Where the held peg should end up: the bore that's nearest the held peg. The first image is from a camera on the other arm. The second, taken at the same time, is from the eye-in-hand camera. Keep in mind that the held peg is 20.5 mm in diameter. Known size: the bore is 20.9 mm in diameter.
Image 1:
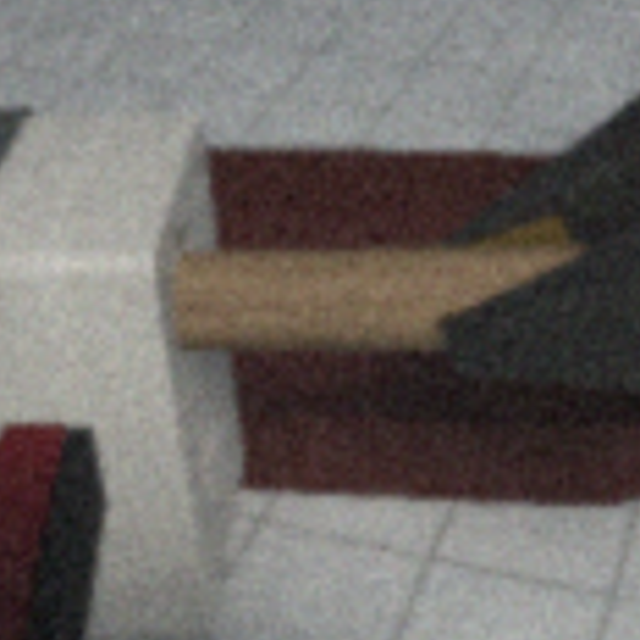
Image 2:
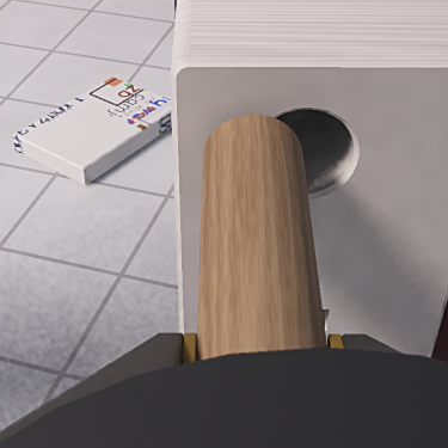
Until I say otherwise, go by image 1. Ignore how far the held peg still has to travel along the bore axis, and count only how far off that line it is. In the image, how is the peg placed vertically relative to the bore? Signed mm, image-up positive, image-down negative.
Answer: -6 mm
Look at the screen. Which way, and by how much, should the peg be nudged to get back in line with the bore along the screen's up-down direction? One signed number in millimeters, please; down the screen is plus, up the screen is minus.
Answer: -6 mm
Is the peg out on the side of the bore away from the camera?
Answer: No
